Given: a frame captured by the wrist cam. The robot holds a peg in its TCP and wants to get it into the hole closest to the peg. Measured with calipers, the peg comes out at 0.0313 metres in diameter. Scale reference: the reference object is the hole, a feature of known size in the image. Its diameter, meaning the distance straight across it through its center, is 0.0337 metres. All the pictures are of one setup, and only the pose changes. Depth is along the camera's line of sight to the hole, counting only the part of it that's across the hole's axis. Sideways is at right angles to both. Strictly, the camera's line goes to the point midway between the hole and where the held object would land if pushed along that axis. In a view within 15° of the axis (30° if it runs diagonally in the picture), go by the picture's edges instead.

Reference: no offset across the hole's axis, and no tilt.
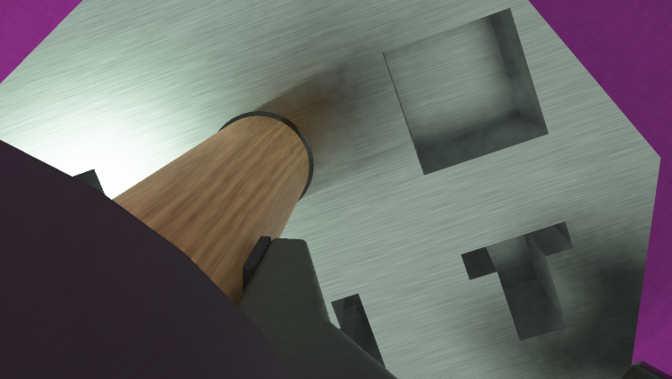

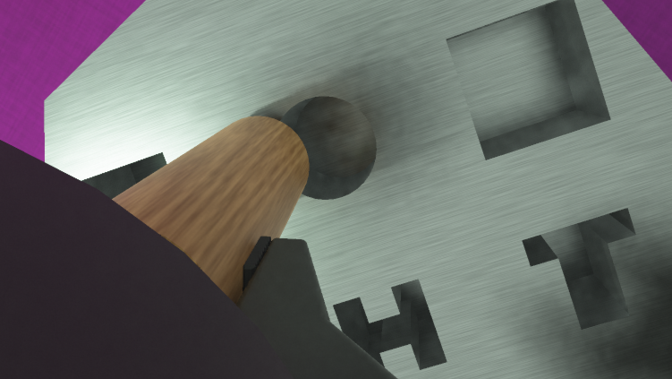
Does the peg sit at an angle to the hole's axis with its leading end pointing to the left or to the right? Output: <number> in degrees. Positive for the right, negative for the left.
-2
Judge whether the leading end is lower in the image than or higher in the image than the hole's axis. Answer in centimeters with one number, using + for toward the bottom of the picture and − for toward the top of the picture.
+0.44
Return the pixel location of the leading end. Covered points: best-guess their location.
(259, 165)
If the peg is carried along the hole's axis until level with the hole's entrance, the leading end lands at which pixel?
(265, 161)
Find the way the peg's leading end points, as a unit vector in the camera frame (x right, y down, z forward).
[0.05, -0.19, 0.98]

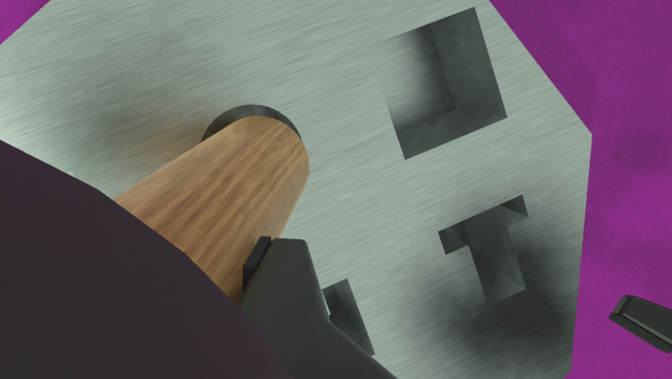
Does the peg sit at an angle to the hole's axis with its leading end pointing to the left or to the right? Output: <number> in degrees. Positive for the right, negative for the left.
+18
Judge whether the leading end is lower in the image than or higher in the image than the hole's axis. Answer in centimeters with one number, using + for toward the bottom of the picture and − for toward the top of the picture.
+0.20
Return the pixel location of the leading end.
(259, 165)
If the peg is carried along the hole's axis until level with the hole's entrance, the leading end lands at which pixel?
(257, 163)
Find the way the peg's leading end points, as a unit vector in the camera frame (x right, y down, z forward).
[0.05, -0.19, 0.98]

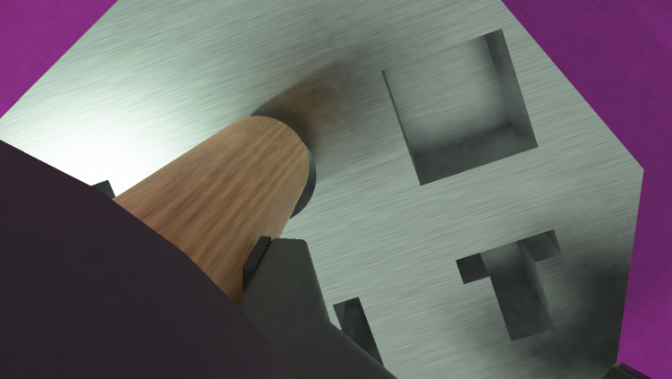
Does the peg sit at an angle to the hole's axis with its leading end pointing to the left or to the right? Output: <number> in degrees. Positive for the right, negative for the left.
0
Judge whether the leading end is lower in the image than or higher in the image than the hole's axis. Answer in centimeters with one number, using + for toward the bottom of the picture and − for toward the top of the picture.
-0.62
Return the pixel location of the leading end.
(259, 165)
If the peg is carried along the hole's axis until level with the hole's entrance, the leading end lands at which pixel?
(266, 157)
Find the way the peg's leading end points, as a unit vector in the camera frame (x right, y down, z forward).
[0.05, -0.19, 0.98]

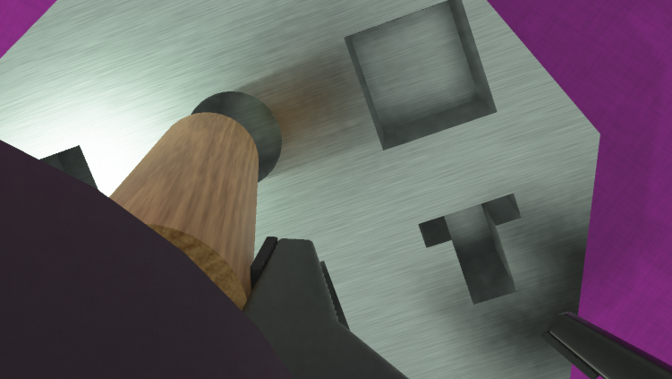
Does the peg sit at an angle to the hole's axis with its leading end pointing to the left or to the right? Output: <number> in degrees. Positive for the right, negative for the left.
-10
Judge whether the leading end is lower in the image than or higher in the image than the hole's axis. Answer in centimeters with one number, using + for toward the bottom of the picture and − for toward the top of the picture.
+0.32
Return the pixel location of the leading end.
(208, 162)
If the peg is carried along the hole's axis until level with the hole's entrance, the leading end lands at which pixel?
(224, 149)
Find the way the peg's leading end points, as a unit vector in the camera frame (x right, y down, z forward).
[-0.12, -0.20, 0.97]

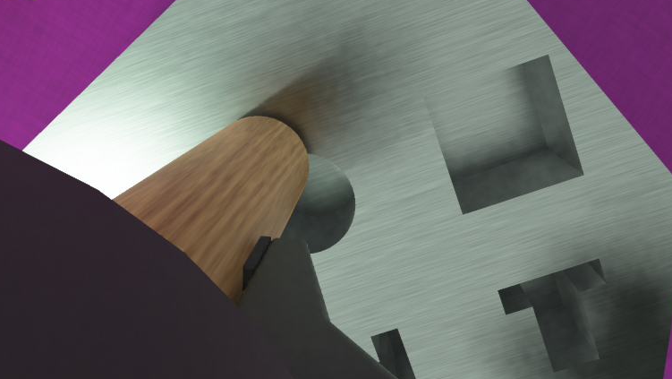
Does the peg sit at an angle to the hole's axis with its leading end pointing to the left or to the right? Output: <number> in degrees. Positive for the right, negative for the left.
+1
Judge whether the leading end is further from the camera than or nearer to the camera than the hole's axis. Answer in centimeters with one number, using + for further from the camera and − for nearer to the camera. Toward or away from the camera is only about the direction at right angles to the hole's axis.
-0.60
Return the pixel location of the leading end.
(259, 165)
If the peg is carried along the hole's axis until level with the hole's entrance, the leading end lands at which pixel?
(262, 162)
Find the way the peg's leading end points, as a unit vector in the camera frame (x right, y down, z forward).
[0.05, -0.19, 0.98]

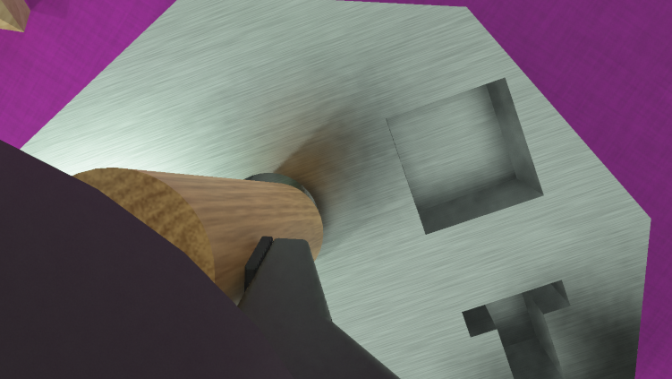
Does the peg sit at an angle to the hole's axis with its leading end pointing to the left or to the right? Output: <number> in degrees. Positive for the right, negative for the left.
+3
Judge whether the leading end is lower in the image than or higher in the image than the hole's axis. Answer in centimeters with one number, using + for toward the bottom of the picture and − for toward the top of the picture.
+0.07
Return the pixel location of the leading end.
(273, 232)
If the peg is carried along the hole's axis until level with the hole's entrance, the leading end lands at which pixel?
(279, 225)
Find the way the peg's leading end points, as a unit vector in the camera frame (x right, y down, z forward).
[0.10, 0.06, 0.99]

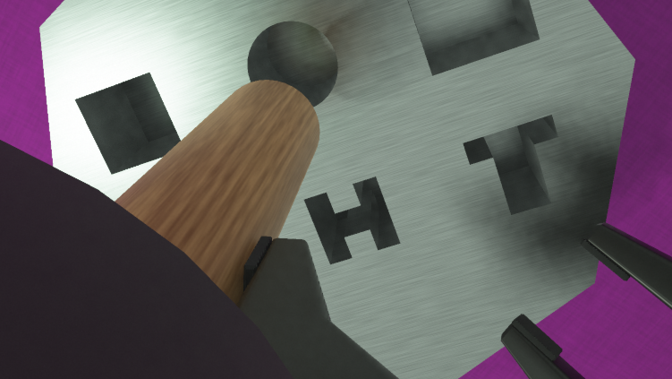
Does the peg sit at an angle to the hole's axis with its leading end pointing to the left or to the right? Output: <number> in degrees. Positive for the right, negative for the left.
+2
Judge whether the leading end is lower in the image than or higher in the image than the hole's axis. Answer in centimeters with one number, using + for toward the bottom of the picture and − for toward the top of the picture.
+1.02
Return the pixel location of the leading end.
(269, 130)
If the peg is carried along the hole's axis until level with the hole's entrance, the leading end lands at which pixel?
(290, 94)
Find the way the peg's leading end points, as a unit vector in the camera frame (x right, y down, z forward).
[0.09, -0.31, 0.95]
